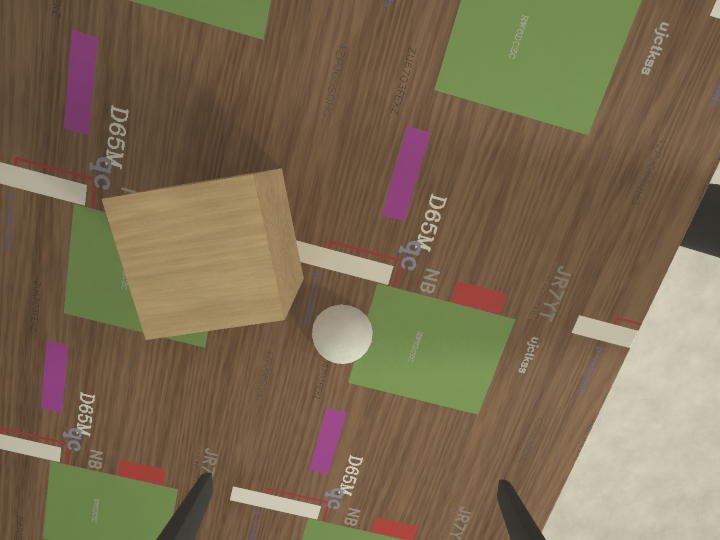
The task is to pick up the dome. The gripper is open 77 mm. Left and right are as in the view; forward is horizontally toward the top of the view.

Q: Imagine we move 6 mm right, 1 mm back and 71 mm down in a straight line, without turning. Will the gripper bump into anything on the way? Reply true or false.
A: false
